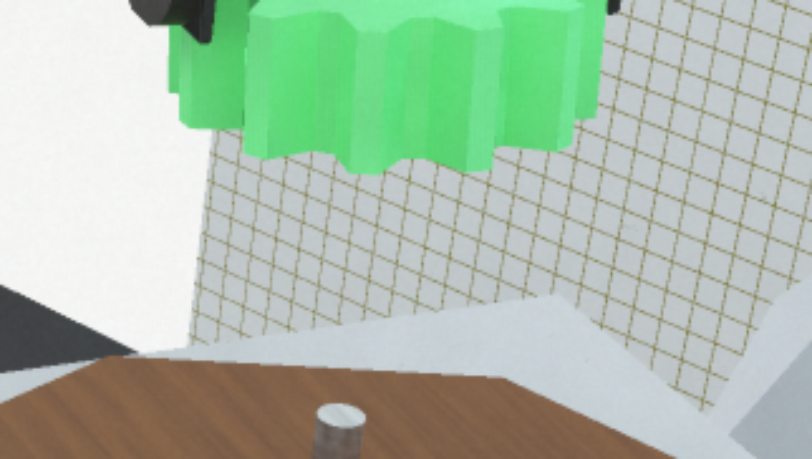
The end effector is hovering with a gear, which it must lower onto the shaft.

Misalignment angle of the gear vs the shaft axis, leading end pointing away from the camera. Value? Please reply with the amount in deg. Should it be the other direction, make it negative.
-4
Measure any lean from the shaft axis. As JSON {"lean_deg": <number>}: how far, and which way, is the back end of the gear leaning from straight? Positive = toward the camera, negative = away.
{"lean_deg": -4}
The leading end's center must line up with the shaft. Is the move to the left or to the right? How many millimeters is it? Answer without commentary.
1 mm right
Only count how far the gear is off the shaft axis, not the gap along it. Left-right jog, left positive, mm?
-1 mm
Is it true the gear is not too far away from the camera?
No
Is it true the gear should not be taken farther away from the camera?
Yes
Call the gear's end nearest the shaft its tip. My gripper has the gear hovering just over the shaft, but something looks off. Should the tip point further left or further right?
Further left.
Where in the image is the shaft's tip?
(341, 415)
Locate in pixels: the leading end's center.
(380, 100)
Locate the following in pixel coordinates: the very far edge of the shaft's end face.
(342, 404)
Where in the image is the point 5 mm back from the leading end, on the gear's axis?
(383, 51)
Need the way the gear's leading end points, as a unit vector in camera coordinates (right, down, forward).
[0.00, 0.88, 0.47]
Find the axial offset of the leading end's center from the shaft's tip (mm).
35
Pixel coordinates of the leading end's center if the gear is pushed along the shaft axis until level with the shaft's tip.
(336, 409)
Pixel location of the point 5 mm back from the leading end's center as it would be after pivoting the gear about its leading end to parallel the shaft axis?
(387, 53)
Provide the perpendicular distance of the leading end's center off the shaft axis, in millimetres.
1
